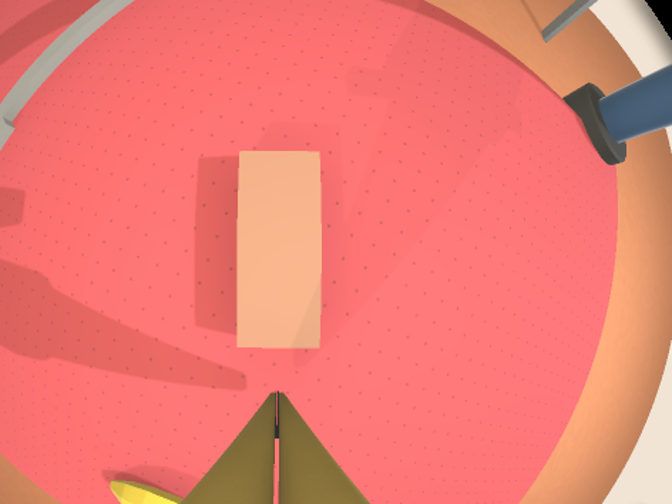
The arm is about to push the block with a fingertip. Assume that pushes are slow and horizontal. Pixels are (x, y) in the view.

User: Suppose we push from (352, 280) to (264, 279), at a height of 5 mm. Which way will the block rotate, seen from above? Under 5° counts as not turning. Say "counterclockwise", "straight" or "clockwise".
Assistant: clockwise

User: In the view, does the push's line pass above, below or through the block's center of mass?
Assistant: Below it

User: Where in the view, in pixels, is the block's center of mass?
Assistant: (279, 248)

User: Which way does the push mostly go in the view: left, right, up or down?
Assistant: left
